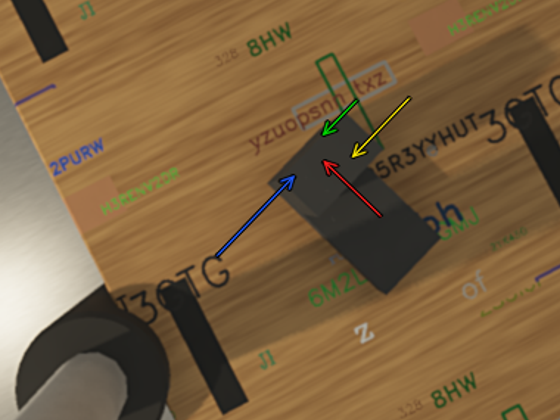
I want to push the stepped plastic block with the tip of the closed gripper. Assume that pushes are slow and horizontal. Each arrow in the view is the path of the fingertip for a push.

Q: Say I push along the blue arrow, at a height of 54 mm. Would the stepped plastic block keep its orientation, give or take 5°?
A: No
